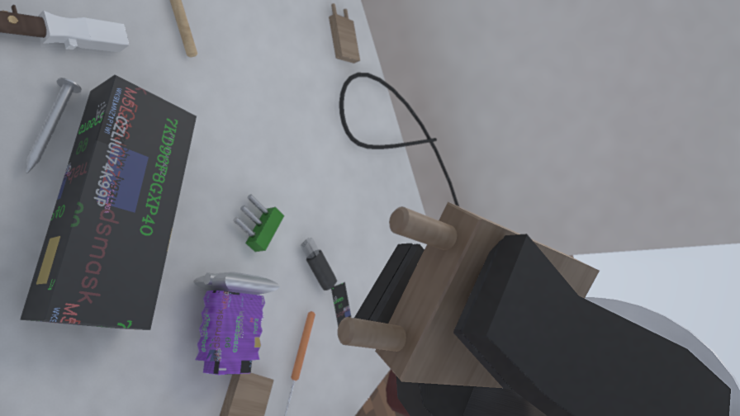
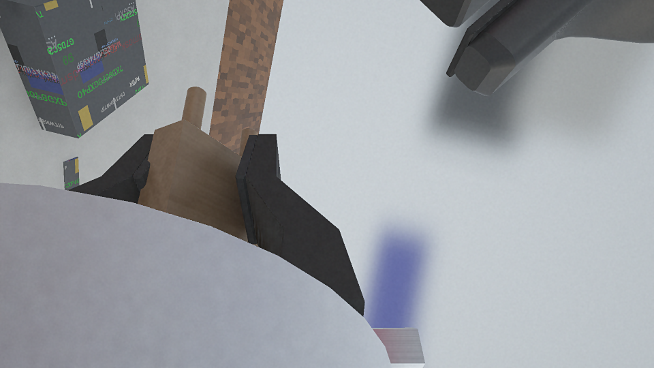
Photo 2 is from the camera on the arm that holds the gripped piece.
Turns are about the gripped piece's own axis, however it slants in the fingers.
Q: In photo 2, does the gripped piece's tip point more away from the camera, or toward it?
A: Away
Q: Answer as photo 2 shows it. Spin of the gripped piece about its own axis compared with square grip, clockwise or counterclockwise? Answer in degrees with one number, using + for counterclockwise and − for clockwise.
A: 27
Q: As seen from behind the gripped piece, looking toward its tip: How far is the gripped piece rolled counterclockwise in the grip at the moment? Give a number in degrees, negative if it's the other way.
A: 27
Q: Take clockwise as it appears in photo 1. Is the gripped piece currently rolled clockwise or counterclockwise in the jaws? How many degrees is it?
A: Clockwise, 27 degrees
